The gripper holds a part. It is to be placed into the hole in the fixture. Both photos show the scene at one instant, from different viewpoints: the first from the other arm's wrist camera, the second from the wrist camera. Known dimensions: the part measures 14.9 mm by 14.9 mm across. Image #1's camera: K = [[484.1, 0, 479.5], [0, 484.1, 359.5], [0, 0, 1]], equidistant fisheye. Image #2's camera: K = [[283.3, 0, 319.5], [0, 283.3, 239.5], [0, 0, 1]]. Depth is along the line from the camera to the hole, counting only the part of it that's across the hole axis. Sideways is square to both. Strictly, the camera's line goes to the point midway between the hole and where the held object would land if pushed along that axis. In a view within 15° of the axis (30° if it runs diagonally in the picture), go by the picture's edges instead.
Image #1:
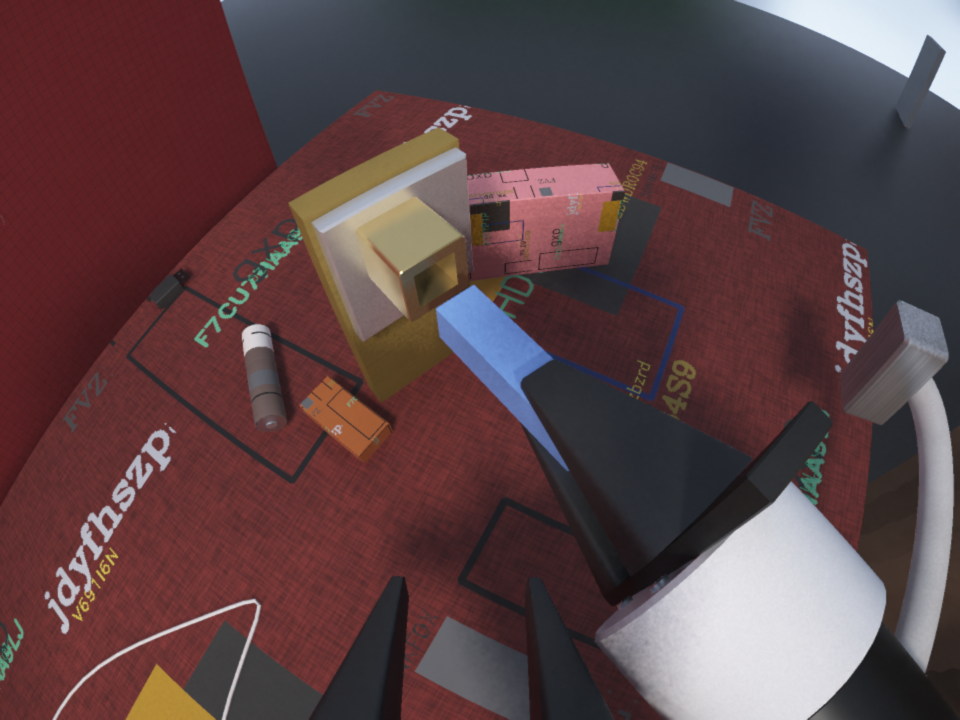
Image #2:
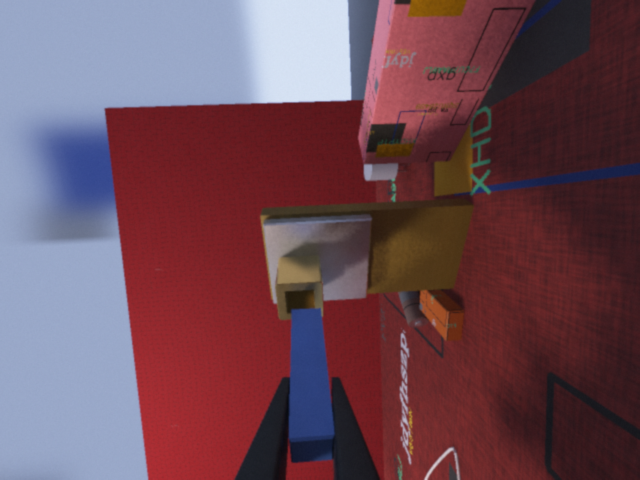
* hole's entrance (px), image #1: [436, 280]
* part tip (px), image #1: [454, 310]
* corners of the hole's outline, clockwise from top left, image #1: [413, 276], [454, 251], [457, 284], [420, 308]
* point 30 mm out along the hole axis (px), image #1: [495, 337]
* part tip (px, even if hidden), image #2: [306, 318]
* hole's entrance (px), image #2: [300, 301]
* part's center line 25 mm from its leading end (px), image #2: [308, 358]
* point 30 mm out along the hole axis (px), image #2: [300, 344]
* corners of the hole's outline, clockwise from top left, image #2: [284, 291], [314, 289], [315, 311], [286, 313]
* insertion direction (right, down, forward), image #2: [-0.06, -0.47, 0.88]
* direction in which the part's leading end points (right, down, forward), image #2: [-0.07, -0.47, 0.88]
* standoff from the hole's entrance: 11.6 mm
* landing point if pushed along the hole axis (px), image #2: [306, 303]
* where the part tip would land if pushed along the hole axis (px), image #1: [433, 289]
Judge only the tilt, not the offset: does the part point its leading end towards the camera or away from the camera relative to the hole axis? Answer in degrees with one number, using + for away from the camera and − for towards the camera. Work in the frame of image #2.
0
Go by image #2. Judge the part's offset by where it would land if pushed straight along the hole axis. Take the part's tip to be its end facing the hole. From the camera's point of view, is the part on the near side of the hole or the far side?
The far side.
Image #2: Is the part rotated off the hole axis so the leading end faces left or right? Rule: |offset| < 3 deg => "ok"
ok
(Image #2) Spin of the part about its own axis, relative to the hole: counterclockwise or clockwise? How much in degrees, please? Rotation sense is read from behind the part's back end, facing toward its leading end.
1 deg clockwise
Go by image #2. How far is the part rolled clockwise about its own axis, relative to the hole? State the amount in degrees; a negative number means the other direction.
1
